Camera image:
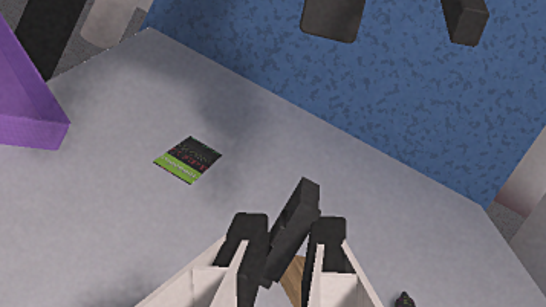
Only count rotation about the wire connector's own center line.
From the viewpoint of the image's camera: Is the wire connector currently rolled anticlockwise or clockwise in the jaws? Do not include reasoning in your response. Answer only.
clockwise
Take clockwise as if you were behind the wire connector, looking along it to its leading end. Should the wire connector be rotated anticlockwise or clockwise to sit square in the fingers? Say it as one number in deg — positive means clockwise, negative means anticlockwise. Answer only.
-29.2
